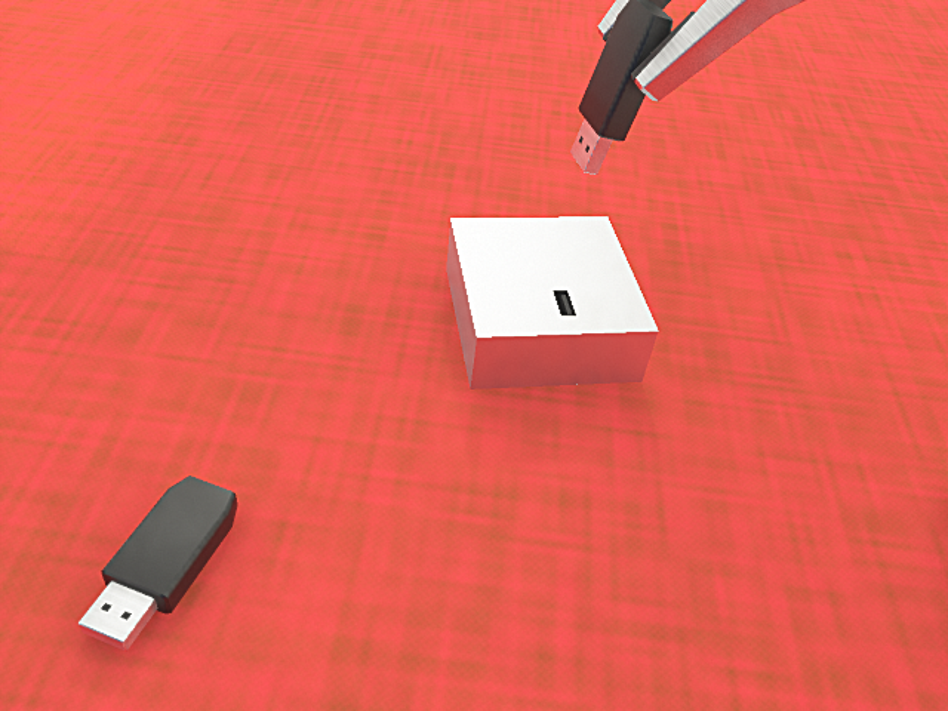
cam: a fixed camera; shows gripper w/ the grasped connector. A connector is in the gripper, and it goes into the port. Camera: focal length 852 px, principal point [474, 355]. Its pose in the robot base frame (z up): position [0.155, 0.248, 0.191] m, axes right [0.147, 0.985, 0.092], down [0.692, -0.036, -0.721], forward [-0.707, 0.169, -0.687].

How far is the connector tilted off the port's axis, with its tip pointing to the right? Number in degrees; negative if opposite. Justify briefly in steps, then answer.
Tip at [583, 163]
30 mm back along its center line: [627, 63]
If it were straight, that would be at [603, 63]
The difference has a component of 23.7 px to the right
At about 3.82 px/mm, that's 23.7 / 3.82 = 6.2 mm
Its top leans asin(6.2 / 30) = 12° that way, so its tip points to the left
So: -12

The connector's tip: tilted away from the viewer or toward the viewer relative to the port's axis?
toward

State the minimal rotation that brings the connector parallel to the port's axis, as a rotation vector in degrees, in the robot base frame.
[14, 4, 0]

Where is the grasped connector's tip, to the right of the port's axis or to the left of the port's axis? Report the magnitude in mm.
left, 3.1 mm

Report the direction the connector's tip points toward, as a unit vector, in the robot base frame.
[0.08, -0.25, -0.97]

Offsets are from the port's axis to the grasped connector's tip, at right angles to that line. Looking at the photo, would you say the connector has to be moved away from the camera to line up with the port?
No

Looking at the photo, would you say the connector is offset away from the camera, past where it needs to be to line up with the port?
Yes
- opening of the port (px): [564, 303]
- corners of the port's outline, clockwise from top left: [552, 290], [567, 290], [576, 316], [561, 316]
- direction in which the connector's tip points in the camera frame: [-0.32, 0.76, 0.57]

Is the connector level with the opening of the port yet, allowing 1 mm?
no
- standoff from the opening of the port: 43.7 mm
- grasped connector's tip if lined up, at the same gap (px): [590, 182]
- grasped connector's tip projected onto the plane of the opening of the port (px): [558, 283]
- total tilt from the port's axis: 15°
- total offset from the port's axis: 9.9 mm
